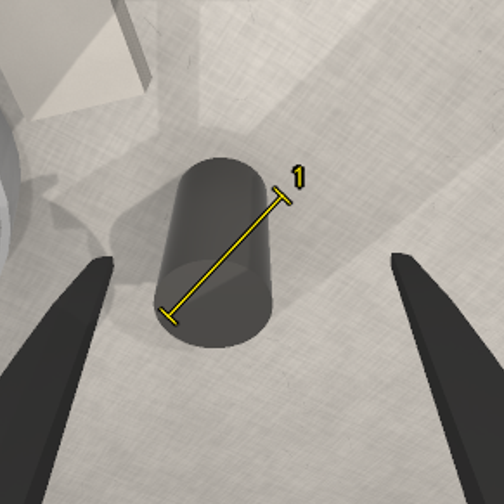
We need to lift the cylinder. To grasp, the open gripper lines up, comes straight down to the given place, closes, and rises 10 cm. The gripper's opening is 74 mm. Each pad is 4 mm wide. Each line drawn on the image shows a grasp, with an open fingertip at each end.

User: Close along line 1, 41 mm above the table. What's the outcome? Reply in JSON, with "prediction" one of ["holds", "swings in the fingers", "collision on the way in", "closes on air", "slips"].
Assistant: {"prediction": "holds"}
